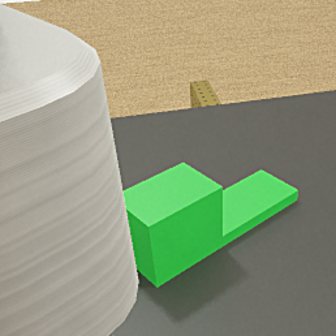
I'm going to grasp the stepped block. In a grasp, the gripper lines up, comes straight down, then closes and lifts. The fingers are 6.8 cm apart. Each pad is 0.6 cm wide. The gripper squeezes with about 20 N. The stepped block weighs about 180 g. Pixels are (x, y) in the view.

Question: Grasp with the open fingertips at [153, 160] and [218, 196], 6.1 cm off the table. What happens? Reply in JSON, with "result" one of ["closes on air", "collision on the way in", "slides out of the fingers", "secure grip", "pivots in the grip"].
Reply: {"result": "closes on air"}
